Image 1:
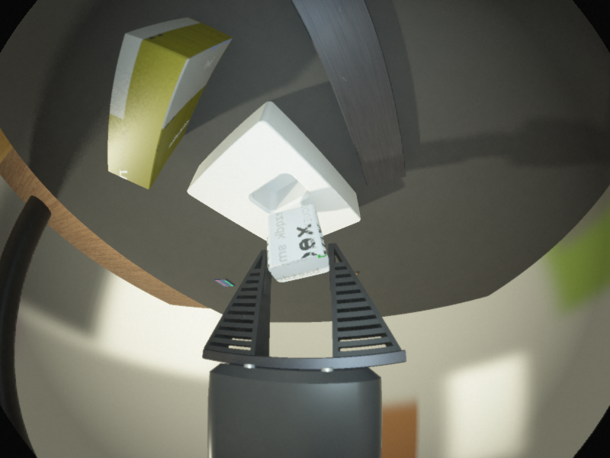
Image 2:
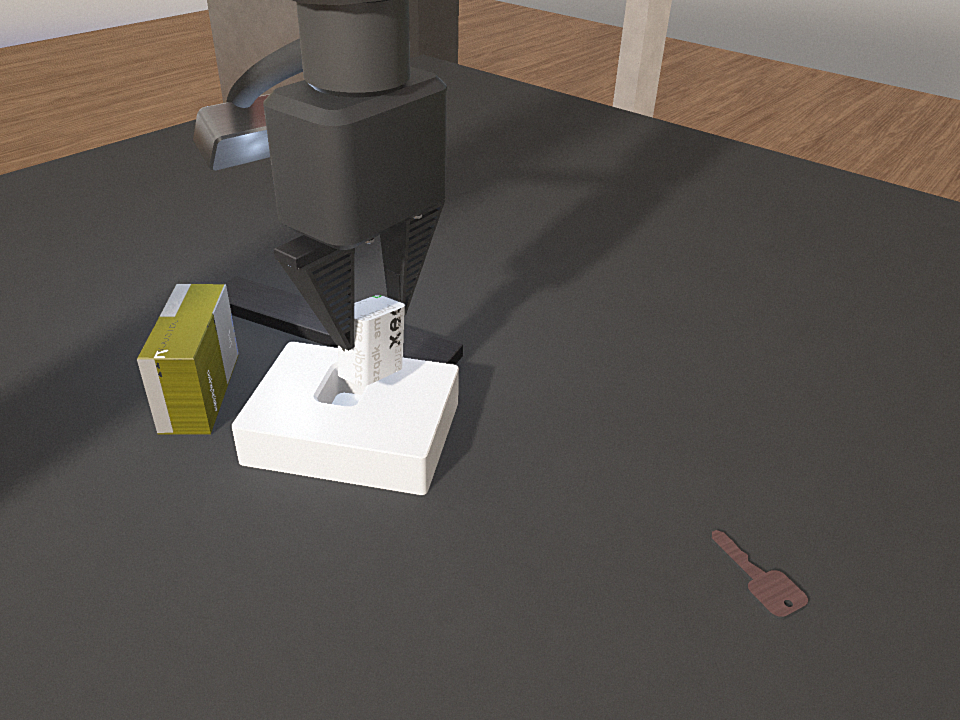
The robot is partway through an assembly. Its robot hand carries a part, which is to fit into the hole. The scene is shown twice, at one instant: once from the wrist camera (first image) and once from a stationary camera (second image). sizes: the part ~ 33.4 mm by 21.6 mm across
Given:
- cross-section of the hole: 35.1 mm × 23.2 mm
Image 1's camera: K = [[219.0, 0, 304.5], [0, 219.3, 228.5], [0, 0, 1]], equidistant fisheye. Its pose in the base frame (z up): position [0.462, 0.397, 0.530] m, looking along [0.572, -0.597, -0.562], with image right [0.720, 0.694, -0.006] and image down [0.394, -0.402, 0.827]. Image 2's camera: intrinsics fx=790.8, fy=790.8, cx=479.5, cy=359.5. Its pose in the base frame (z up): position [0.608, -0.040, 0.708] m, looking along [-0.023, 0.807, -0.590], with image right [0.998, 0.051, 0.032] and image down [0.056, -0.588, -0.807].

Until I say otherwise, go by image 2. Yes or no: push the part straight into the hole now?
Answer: No. Swing the part's rear end 4° left and 10° closer to the camera, pivoting on its leading end. Turn it 26° counterclockwise, as seen from its rear end. Shift the part 14.6 mm left and 5.4 mm farther from the camera. Then guide it straight in.
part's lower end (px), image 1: x=293, y=220
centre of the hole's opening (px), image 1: x=278, y=195
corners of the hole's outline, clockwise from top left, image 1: x=248, y=197, x=286, y=172, x=310, y=193, x=272, y=214
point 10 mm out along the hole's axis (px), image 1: x=277, y=207
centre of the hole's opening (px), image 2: x=344, y=383
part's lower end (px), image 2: x=370, y=371
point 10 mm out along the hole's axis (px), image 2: x=343, y=369
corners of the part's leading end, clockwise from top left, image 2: x=334, y=374, x=377, y=355, x=405, y=367, x=363, y=387
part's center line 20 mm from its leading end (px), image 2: x=371, y=338
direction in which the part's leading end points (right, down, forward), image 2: [-0.08, 0.90, 0.44]
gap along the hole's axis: 11.3 mm
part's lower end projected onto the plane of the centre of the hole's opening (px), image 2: x=371, y=387
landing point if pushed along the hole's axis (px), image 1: x=293, y=207

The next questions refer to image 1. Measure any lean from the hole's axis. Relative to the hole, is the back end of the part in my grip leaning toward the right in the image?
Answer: Yes

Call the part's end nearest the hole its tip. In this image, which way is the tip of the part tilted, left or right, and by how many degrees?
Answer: Left, 8 degrees
